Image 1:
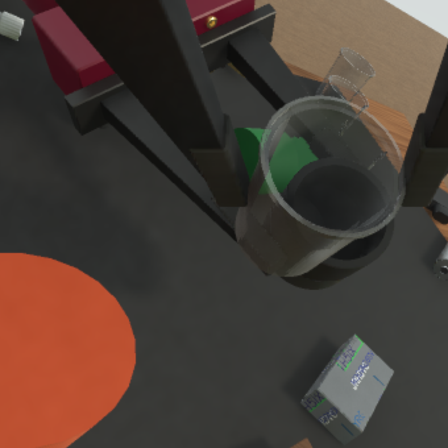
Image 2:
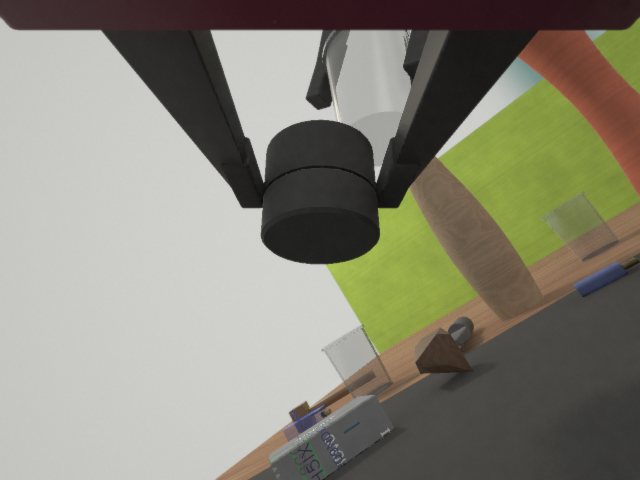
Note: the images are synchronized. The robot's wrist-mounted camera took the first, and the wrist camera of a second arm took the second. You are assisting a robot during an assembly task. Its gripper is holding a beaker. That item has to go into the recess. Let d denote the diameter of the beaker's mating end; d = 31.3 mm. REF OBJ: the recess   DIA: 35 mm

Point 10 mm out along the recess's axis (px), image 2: (319, 137)
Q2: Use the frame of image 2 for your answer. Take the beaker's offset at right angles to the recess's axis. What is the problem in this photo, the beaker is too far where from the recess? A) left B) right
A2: B
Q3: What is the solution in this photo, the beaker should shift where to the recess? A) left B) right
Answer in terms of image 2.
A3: A
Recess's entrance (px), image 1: (341, 211)
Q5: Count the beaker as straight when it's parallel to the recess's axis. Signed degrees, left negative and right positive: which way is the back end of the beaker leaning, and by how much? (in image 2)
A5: -3°
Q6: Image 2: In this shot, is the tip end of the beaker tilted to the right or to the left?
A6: It's tilted to the right.
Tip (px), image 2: (381, 141)
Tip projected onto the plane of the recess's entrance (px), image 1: (280, 233)
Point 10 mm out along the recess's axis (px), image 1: (352, 201)
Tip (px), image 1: (282, 230)
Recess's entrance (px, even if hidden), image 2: (319, 157)
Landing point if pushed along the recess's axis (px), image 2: (381, 147)
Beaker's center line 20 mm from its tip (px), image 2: (374, 101)
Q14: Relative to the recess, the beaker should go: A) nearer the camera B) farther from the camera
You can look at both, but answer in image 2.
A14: B
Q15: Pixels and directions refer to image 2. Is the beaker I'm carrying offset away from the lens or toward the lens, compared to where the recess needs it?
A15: It's offset toward the lens.
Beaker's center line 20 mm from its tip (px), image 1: (302, 206)
